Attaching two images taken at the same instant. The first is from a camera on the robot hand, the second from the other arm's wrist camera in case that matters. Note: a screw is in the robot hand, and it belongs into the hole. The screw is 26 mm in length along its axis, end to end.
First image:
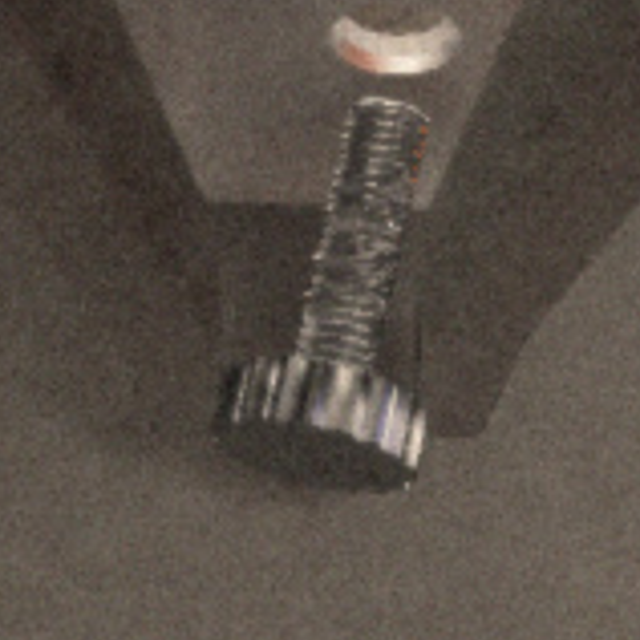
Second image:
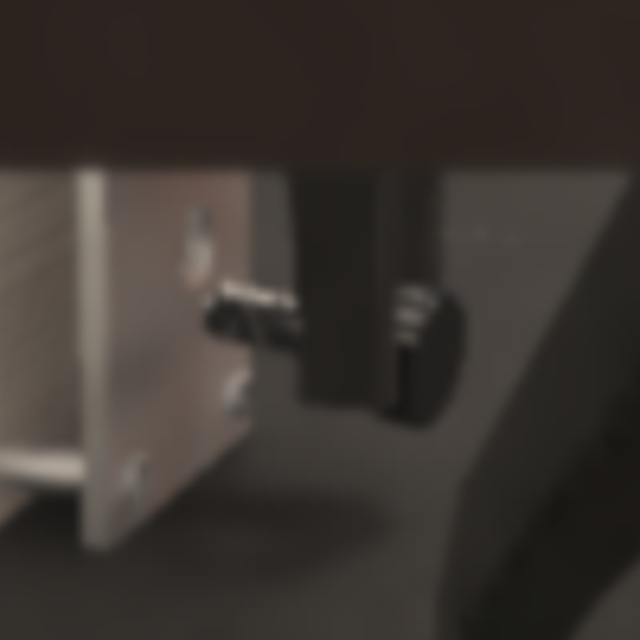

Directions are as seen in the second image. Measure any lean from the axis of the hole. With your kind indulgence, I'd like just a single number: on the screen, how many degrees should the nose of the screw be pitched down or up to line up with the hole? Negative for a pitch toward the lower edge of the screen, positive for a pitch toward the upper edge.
-6°

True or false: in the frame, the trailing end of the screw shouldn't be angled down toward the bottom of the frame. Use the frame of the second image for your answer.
True

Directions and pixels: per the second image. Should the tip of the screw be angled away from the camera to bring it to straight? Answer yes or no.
no

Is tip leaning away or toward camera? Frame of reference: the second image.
away

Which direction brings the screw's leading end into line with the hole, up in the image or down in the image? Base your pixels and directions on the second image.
up

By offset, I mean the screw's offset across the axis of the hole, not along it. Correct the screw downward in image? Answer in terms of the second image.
No

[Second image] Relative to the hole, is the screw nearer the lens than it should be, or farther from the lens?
Farther
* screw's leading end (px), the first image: [389, 116]
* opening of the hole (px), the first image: [395, 40]
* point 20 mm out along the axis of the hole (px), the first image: [384, 303]
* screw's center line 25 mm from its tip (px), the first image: [316, 442]
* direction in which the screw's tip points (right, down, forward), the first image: [0.21, -0.93, 0.31]
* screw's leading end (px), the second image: [215, 311]
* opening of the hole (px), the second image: [197, 246]
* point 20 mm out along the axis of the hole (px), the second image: [379, 263]
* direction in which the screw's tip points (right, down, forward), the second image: [-0.86, -0.26, 0.44]
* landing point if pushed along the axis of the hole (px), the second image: [197, 309]
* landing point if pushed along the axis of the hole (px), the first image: [390, 90]

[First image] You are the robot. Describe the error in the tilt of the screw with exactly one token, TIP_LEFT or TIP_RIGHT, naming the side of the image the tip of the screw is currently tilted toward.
TIP_RIGHT
